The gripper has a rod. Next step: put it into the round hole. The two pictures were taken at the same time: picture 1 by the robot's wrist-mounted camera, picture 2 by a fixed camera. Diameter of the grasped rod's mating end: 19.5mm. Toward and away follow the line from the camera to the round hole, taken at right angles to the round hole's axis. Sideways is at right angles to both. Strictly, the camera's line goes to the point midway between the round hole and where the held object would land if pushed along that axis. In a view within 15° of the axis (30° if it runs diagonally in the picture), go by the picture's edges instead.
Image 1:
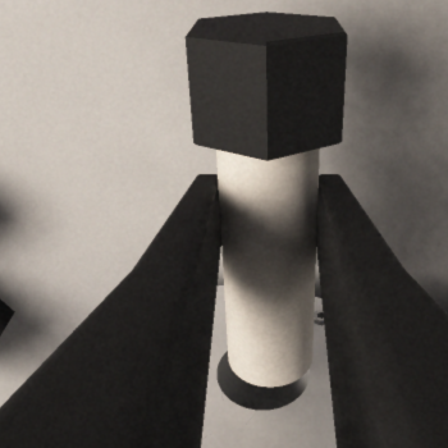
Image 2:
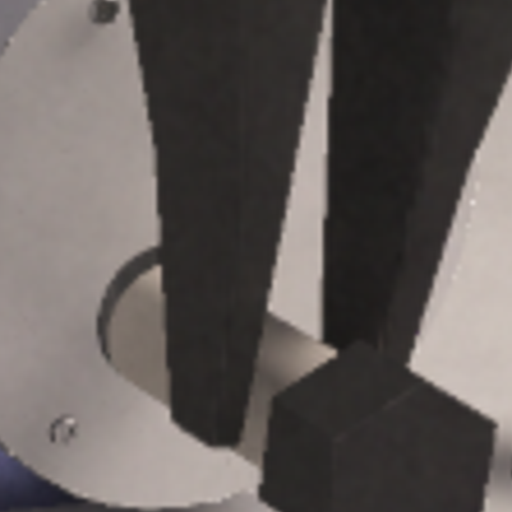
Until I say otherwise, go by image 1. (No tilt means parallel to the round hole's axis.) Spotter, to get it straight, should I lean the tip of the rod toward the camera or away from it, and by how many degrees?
Away from the camera, 2°
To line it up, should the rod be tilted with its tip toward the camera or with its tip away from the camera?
Tilt it 2° with its tip away from the camera.
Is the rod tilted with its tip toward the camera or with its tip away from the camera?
It's tilted 2° with its tip toward the camera.
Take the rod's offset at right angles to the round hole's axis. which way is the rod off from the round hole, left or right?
right
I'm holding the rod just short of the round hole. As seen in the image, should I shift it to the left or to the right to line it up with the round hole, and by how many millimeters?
To the left, 1.7 mm
